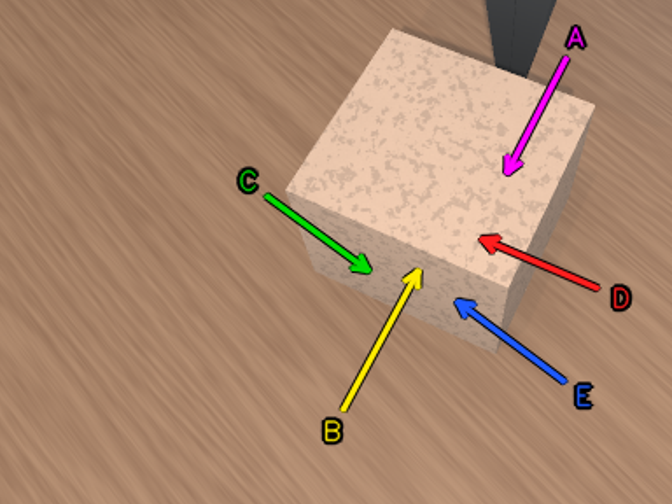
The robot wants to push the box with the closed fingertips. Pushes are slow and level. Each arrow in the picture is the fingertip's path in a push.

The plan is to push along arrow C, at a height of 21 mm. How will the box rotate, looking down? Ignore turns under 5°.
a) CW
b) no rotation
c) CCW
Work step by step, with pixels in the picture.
The push goes from (267, 196) to (368, 270).
In the picture, it goes mostly right.
The center of mass is at (444, 194). Projected to the push's height, it's at (444, 204).
The push's line passes below the center of mass.
Pushing right, below the center of mass, turns it counterclockwise.
Answer: c
